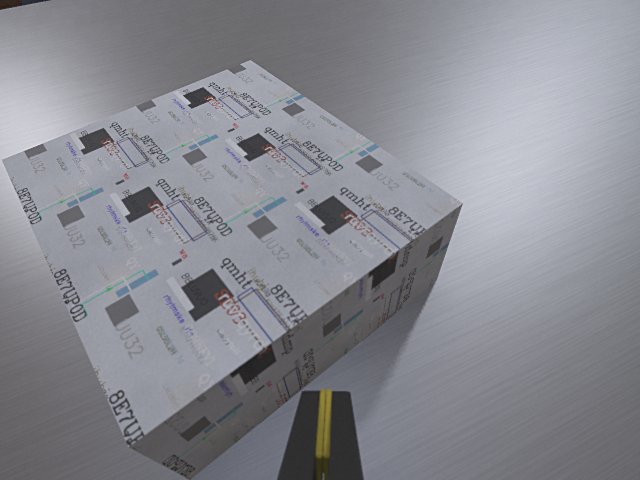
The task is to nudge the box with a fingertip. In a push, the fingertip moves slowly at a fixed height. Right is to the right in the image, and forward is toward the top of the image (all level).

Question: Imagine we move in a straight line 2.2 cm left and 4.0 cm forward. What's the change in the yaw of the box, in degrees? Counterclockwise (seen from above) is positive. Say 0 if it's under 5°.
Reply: 0

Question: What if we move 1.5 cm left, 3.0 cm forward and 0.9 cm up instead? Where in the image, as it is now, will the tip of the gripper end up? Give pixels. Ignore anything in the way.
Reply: [284, 309]
